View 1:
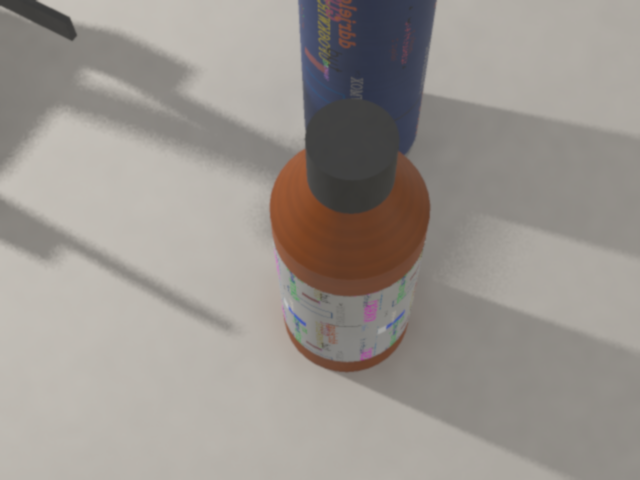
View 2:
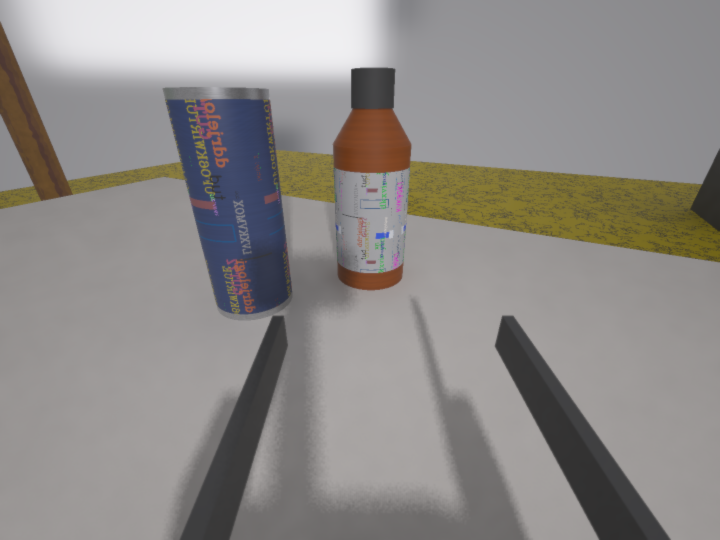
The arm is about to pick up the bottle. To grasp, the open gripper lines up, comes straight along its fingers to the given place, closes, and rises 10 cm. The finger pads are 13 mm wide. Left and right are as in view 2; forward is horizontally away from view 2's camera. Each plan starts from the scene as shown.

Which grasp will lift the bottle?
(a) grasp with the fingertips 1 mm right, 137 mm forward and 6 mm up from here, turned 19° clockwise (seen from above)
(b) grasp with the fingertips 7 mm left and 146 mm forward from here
(b)

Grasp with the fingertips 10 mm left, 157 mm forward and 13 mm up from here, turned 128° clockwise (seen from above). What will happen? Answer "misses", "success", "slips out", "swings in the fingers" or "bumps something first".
success

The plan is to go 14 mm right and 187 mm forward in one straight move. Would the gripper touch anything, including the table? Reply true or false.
true
